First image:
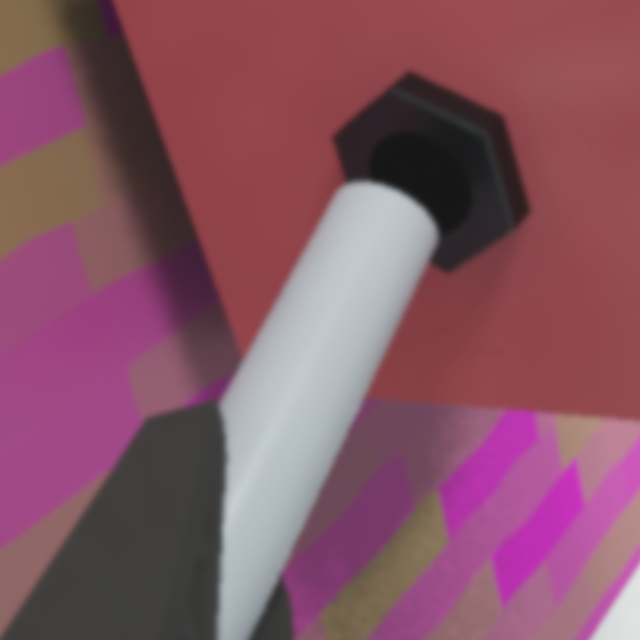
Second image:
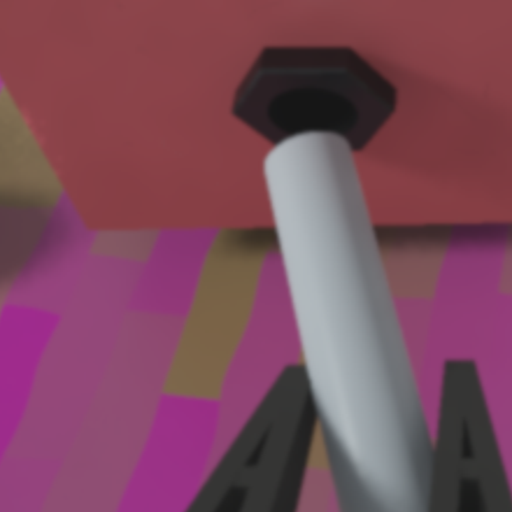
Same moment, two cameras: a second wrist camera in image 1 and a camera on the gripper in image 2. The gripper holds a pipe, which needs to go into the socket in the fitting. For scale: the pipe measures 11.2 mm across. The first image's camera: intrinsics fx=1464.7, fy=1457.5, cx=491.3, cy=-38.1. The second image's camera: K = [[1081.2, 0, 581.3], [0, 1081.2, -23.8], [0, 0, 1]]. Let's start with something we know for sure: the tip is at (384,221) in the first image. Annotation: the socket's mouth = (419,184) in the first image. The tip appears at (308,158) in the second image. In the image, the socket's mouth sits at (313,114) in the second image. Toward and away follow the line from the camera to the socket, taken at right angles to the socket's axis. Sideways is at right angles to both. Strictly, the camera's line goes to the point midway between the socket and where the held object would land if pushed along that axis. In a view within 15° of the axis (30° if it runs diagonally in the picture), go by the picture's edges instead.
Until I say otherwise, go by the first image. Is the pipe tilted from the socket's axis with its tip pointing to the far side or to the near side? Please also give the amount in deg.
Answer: near side, 11 degrees
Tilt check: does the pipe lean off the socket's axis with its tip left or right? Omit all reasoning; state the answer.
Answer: left
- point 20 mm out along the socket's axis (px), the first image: (315,291)
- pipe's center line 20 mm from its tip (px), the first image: (298,389)
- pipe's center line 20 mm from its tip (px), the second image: (340,290)
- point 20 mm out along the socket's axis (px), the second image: (294,245)
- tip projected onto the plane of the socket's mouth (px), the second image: (314,114)
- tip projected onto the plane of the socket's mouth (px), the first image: (419,185)
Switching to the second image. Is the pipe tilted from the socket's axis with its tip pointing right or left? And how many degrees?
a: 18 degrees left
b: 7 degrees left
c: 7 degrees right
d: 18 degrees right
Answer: a
